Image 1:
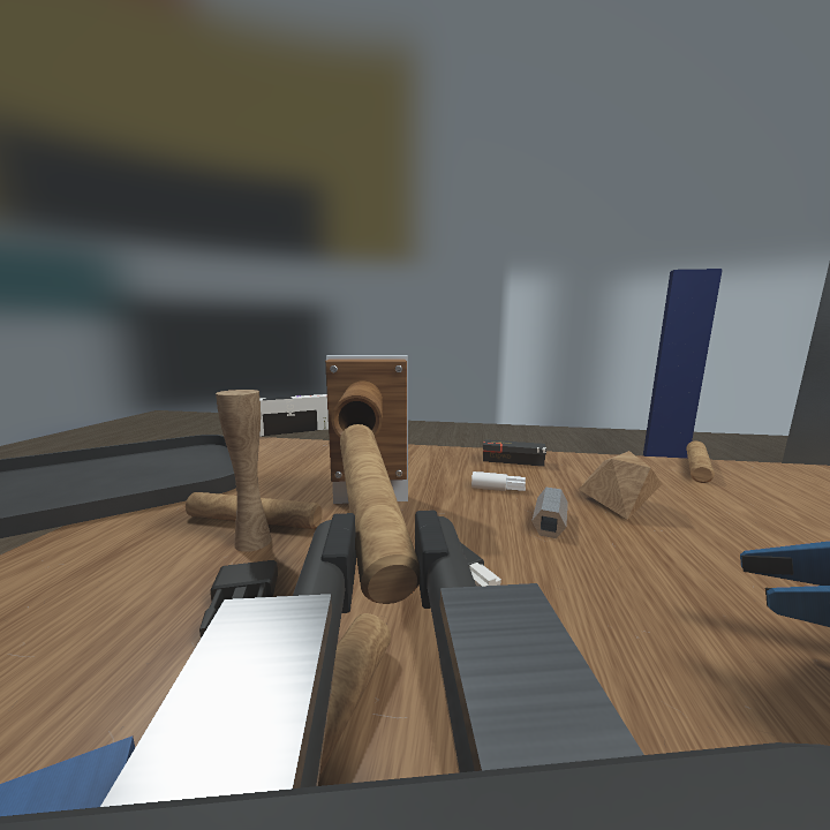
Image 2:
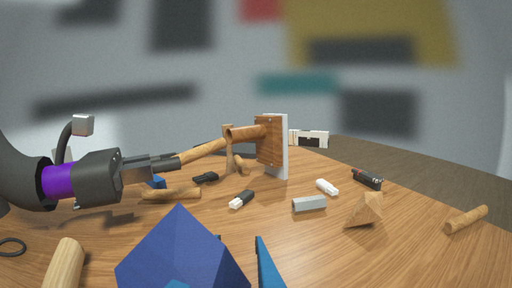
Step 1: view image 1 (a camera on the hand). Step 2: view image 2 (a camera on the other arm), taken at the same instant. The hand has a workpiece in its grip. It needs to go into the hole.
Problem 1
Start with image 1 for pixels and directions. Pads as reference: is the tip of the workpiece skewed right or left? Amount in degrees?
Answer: 9 degrees left
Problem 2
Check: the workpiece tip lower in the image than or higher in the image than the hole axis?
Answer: lower
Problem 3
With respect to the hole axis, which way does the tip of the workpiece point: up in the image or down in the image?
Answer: up
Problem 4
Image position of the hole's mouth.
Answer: (356, 420)
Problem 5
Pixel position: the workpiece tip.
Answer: (357, 438)
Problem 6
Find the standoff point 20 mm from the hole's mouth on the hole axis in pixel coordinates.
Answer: (354, 429)
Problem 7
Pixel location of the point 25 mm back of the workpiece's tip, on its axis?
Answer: (362, 461)
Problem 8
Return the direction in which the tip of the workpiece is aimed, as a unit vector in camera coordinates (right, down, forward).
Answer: [-0.24, -0.37, 0.90]
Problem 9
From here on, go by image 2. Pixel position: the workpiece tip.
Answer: (224, 142)
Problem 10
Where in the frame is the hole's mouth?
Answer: (228, 136)
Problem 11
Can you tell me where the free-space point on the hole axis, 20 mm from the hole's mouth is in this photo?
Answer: (216, 138)
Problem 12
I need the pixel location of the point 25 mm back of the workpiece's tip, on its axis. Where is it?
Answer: (210, 147)
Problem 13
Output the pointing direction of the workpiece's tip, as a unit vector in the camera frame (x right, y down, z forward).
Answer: [0.73, -0.32, 0.61]
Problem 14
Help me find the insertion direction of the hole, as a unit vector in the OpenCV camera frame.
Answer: [0.84, -0.15, 0.52]
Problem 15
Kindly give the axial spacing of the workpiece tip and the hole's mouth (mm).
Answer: 8.1
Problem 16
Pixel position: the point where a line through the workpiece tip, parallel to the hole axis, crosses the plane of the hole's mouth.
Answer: (229, 141)
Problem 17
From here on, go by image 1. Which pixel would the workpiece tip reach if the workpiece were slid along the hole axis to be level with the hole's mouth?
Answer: (358, 434)
